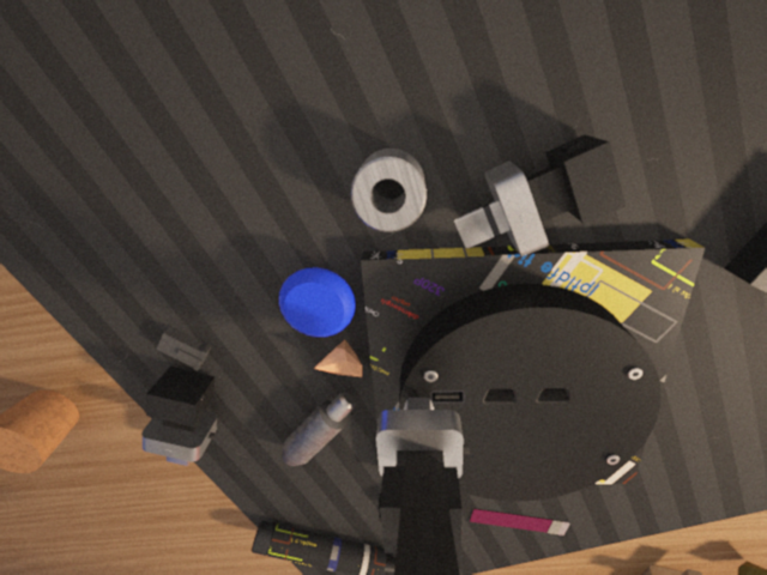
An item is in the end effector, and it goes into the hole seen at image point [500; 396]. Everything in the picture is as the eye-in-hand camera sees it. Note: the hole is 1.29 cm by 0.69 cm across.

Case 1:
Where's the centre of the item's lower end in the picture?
(418, 403)

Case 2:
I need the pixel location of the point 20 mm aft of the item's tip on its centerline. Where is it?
(419, 441)

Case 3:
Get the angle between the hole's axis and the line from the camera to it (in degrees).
42.6 degrees

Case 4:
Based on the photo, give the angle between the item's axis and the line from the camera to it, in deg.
42.3 degrees

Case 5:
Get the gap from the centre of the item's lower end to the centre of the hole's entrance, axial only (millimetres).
3 mm

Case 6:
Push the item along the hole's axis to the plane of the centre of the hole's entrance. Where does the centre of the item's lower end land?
(418, 397)

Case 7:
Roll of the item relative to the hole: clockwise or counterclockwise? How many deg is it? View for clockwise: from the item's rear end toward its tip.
0.0 degrees
